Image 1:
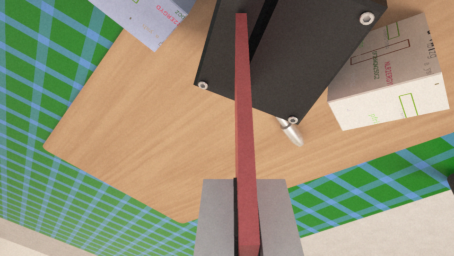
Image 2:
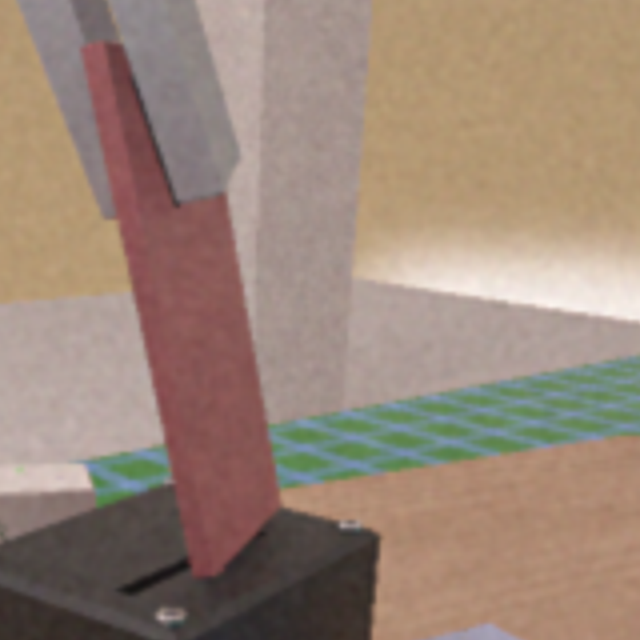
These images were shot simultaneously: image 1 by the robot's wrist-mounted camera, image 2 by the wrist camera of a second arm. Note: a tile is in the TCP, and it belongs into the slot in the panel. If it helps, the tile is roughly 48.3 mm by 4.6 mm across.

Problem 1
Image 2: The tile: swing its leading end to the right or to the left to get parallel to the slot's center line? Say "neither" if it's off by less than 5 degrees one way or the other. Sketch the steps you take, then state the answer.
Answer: Leading end at (241, 538)
50 mm back along its center line: (197, 311)
If it were straight, that would be at (249, 308)
The difference has a component of 51.8 px to the left
At about 4.84 px/mm, that's 51.8 / 4.84 = 10.7 mm
Its tail end leans asin(10.7 / 50) = 12° that way, so its leading end points to the right
So: left
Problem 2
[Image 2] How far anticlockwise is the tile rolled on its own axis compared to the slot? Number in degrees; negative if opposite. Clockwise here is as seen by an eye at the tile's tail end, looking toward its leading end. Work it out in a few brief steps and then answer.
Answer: Across its leading end, its midline runs from (232, 539) to (251, 537)
Matched to the slot, that would run from (233, 538) to (249, 538)
So it's rolled about 17° anticlockwise
So: 17
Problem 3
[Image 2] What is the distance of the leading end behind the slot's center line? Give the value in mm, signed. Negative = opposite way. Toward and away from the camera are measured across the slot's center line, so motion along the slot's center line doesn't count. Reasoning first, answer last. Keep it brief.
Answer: Image 2: leading end at (241, 538), slot at (195, 559)
Image 1: leading end at (239, 59), slot at (255, 38)
Let g be the gap along the axis, d the offset away from image 2's camera, and s the offset to the right in image 2
s ≈ 10.1 mm
In image 2 it looks 4.9 mm out along the axis: 0.93 g + 0.36 d - 0.01 s = 4.9
In image 1 it looks -4.0 mm across the axis (right is positive): 0.51 d - 0.86 s = -4.0
Solving: g = 1.8 mm, d = 9.2 mm
So: 9.2
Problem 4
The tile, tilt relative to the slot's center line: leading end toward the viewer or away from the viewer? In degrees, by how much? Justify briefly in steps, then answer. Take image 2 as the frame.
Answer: If it were straight, the tile would be seen about 70° from end-on
It's seen about 74° from end-on
Its tail end leans 74 - 70 = 4° away from the viewer, so its leading end points toward the viewer
So: 4 degrees toward
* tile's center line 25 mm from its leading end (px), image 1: (240, 95)
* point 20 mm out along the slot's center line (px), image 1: (246, 65)
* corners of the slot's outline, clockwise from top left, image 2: (112, 590), (250, 528), (267, 532), (131, 596)
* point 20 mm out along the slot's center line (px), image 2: (196, 470)
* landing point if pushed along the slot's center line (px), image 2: (241, 546)
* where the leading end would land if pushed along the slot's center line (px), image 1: (240, 57)
